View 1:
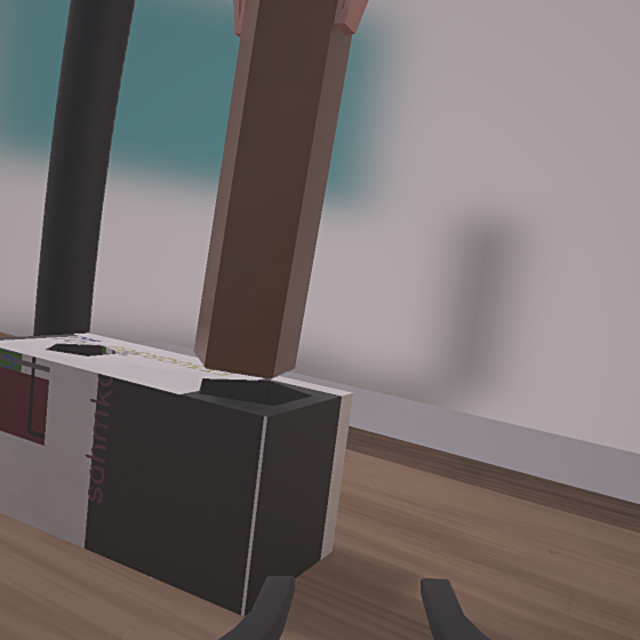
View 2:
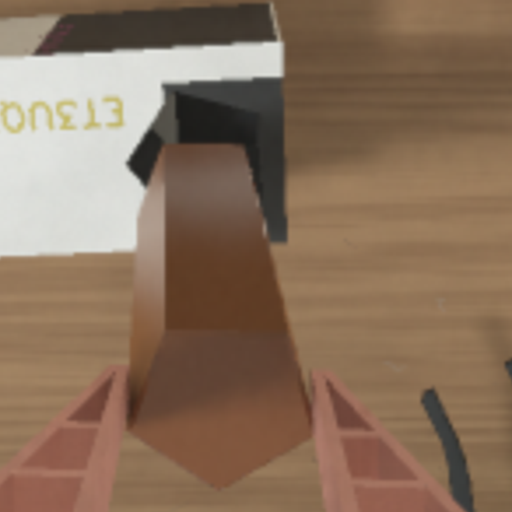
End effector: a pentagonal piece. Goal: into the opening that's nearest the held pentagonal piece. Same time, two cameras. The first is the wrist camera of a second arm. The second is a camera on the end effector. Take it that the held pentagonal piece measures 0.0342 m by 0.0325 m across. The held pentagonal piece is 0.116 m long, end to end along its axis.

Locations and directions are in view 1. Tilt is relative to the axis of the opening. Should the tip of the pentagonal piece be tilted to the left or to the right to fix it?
The tip should be tilted to the right.
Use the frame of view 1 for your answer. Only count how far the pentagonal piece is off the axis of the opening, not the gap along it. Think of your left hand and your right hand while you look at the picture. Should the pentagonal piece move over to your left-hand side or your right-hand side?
It should move over to the right-hand side.
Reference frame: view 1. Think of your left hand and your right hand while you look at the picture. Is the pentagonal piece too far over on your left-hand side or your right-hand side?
It's too far over on the left-hand side.
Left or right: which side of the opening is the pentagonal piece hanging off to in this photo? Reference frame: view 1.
left
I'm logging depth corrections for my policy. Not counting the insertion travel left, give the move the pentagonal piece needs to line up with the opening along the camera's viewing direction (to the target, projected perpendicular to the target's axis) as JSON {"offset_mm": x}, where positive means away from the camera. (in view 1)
{"offset_mm": 5.7}
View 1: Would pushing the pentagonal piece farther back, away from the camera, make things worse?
No
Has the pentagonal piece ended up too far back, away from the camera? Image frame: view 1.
No
